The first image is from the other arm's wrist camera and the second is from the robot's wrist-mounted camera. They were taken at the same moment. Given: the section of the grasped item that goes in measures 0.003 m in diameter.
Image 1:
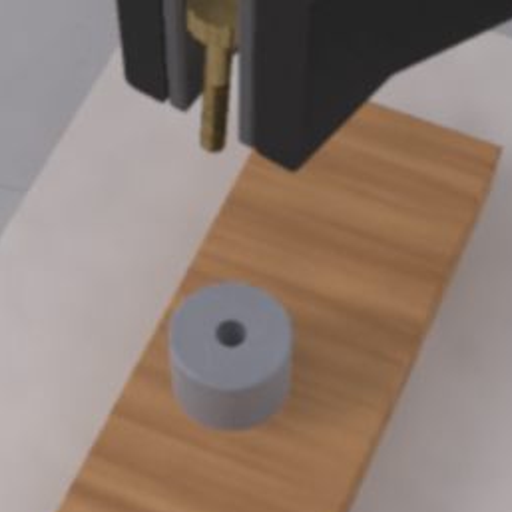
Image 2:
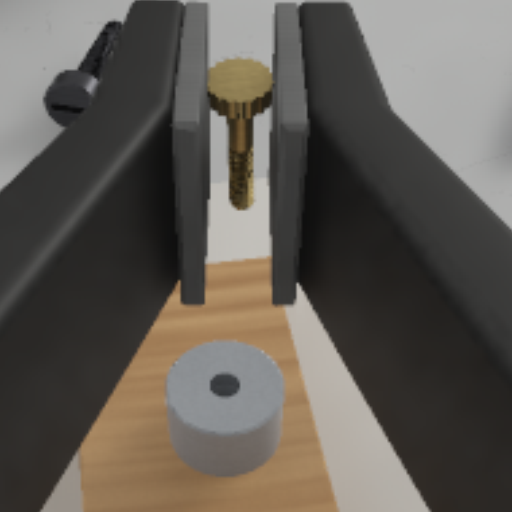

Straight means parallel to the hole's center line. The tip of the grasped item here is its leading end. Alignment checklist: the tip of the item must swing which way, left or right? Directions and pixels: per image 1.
right

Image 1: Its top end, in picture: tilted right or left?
right

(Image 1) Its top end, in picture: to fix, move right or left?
left

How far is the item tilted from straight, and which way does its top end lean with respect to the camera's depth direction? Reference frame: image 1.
4 degrees, top end away from the camera

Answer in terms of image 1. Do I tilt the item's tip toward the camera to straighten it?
No.

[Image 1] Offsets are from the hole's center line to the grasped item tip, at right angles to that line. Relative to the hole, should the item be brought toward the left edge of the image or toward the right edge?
It should be brought toward the right edge.

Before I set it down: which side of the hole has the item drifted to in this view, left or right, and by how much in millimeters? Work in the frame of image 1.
Left, 2.0 millimeters

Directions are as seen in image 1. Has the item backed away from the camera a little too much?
Yes

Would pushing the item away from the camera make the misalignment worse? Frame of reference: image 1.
Yes
